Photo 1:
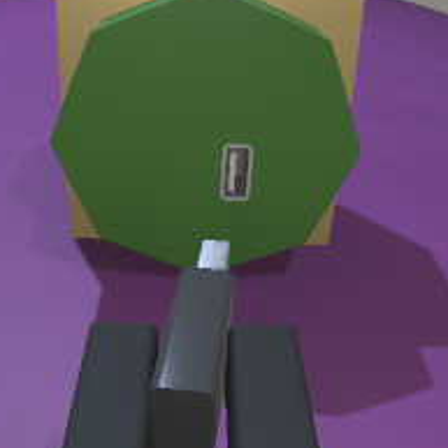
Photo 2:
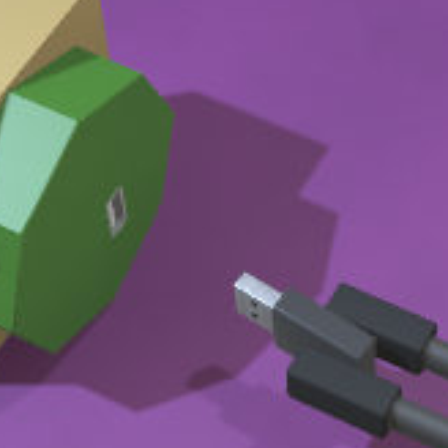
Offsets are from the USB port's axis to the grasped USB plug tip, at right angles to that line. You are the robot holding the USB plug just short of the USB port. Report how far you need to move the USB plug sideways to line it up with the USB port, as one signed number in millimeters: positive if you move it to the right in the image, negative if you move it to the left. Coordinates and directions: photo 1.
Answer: +6 mm
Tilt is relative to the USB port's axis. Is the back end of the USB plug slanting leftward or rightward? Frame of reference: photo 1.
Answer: It slants leftward.
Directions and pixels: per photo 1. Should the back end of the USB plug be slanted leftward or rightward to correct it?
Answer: It should be slanted rightward.
